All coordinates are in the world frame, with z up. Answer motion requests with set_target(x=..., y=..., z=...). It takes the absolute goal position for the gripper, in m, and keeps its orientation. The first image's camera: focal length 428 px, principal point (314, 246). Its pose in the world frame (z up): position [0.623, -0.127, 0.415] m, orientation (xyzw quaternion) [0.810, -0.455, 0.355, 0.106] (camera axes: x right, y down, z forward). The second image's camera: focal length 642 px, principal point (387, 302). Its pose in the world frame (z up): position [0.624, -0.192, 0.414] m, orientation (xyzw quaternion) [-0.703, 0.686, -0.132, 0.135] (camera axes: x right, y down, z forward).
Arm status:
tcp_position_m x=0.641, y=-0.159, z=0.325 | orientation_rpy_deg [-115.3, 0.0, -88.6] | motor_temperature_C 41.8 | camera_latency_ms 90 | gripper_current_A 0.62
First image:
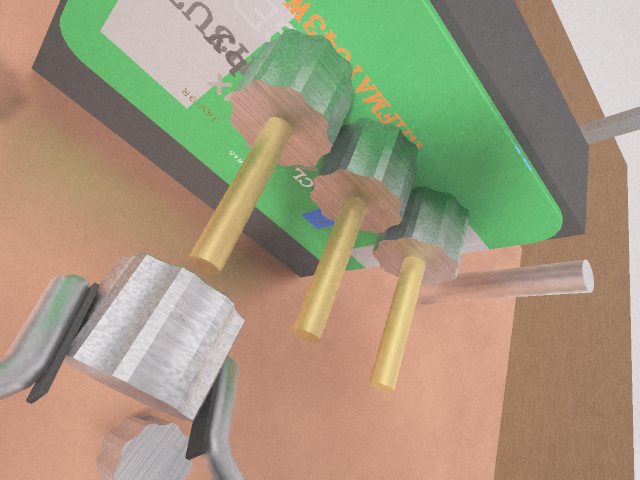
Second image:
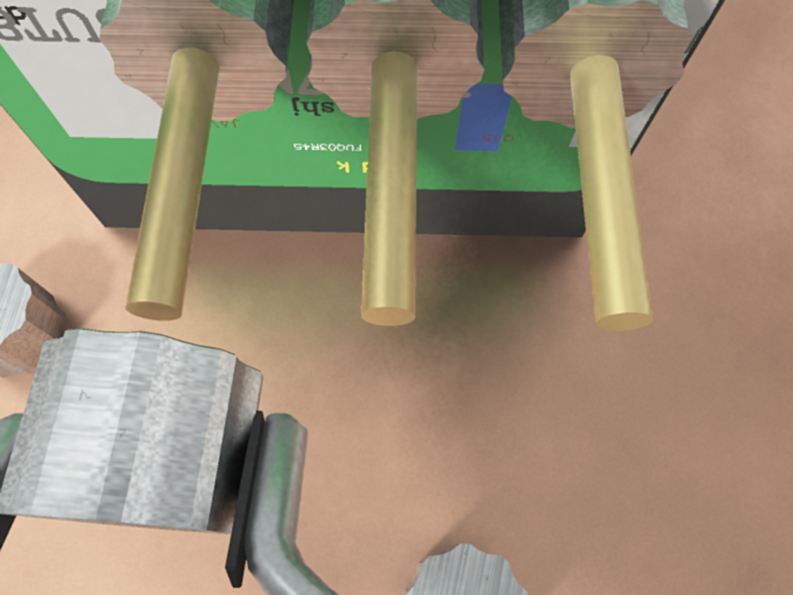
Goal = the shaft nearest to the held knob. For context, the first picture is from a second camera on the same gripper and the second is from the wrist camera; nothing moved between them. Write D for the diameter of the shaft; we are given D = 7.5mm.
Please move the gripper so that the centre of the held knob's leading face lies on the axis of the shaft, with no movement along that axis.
set_target(x=0.641, y=-0.159, z=0.329)

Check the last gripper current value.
0.62 A
